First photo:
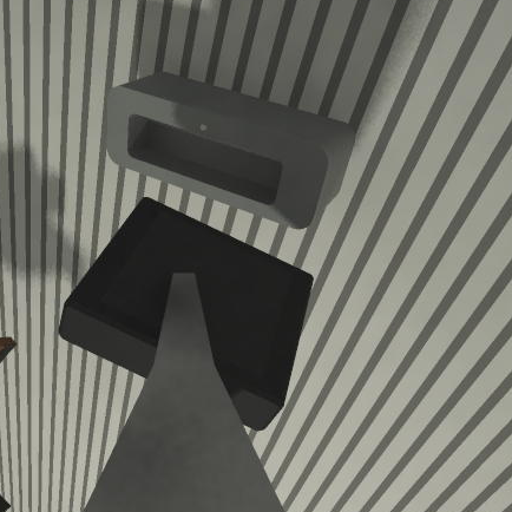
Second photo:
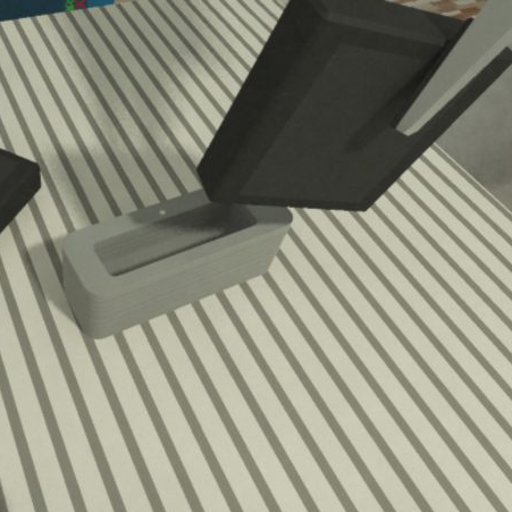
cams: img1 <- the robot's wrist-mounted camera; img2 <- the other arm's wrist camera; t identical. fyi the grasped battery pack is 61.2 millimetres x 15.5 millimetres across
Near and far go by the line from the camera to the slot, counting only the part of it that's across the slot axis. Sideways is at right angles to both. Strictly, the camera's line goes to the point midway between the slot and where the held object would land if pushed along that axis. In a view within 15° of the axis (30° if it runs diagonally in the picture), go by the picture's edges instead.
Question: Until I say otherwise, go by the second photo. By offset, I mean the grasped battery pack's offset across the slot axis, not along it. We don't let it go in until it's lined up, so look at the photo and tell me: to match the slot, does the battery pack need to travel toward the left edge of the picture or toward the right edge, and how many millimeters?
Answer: Toward the left edge, 29.5 mm
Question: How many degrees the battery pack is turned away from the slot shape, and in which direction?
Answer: 14.2° clockwise
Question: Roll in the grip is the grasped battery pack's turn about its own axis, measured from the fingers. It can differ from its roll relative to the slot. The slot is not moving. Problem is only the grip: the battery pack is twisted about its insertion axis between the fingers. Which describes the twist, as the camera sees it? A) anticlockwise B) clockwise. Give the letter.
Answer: B
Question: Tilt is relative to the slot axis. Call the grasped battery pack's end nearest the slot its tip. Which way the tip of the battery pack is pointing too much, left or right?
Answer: It points too much to the left.
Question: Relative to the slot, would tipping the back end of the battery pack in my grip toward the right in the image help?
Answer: No
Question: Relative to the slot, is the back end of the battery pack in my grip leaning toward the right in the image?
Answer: Yes
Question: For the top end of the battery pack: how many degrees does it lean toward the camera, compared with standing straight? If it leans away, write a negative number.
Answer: -6.1°
